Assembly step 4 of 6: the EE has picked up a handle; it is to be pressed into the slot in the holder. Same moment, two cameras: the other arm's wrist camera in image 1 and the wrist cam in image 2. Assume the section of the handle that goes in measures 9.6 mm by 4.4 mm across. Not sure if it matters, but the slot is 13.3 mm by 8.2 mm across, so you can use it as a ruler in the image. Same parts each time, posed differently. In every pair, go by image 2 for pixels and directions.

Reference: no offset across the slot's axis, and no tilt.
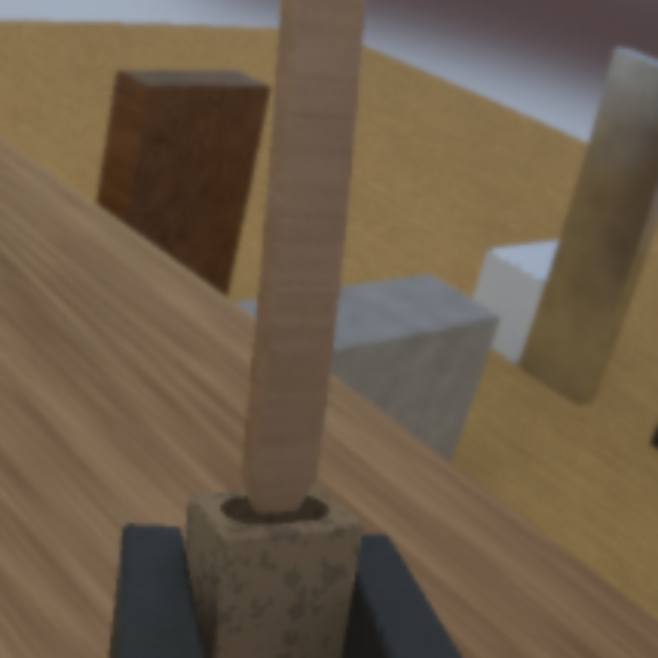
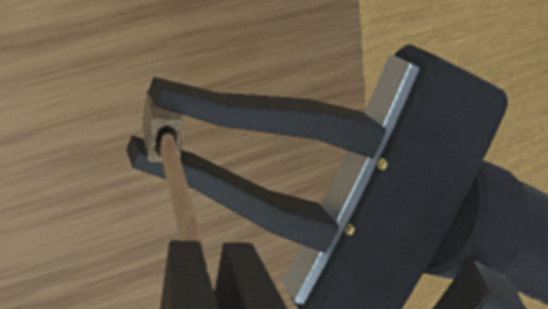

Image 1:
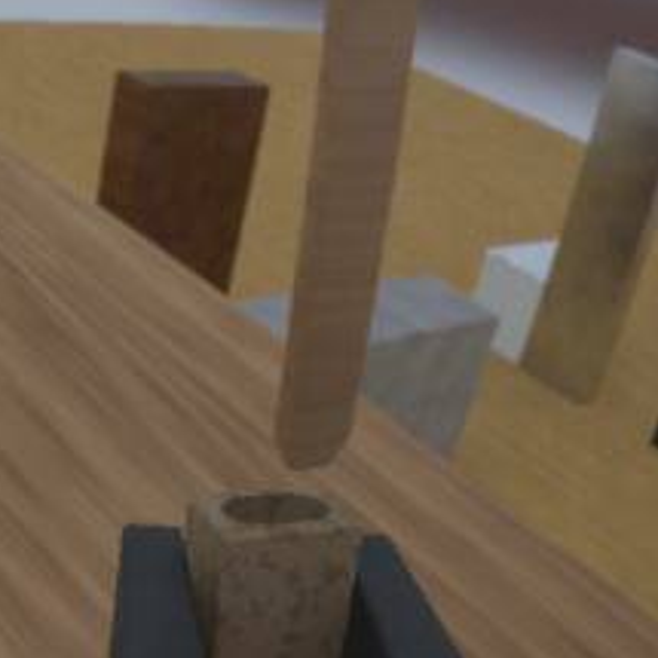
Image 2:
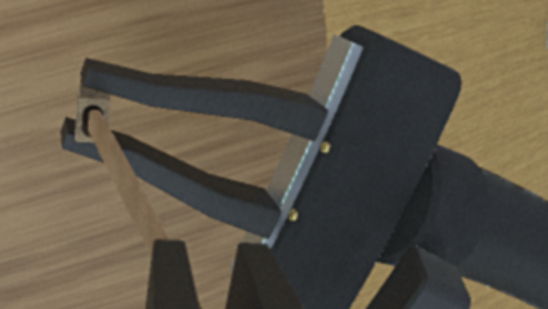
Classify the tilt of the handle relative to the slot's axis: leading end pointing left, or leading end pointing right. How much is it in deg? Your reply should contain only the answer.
left, 14°

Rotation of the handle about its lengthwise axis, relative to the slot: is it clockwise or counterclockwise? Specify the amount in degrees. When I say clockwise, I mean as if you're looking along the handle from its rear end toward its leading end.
0°

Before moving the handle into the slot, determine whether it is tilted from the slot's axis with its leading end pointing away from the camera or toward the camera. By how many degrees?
toward, 6°
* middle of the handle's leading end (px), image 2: (92, 117)
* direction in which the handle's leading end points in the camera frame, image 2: [-0.26, -0.44, 0.86]
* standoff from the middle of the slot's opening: 5.6 mm
